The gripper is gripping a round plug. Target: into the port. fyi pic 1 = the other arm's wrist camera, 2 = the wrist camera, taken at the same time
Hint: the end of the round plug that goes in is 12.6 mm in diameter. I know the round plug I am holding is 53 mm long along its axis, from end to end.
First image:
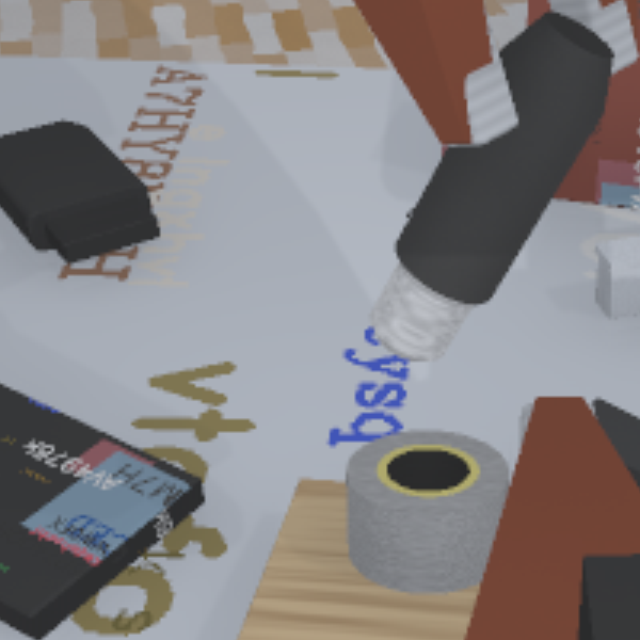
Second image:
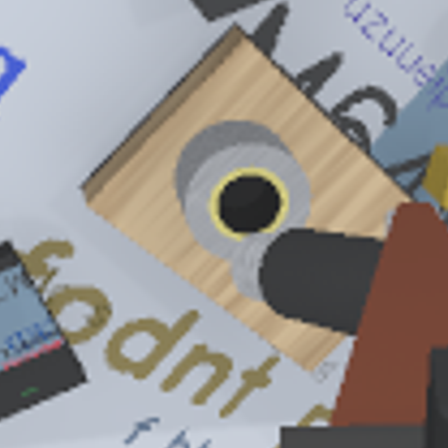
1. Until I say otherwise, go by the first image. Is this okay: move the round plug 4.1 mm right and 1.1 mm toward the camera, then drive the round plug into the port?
Not yet. Tilt the round plug's tail end 26.0 degrees left and 6.7 degrees away from the camera, pivoting on its tip. Then make that move, and slide it straight in.
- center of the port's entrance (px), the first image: (428, 469)
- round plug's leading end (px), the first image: (402, 342)
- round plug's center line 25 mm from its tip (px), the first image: (480, 207)
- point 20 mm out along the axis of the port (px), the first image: (429, 356)
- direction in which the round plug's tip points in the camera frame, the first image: [-0.48, 0.69, 0.53]
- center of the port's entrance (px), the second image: (249, 204)
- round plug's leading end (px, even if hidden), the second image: (255, 264)
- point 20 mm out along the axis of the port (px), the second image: (271, 246)
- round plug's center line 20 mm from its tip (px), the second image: (318, 277)
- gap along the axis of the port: 21.7 mm
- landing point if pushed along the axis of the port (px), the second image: (233, 217)
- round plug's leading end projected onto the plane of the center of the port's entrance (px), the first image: (402, 466)
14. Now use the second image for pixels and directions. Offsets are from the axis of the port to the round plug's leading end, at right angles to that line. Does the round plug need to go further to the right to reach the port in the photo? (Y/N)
Y
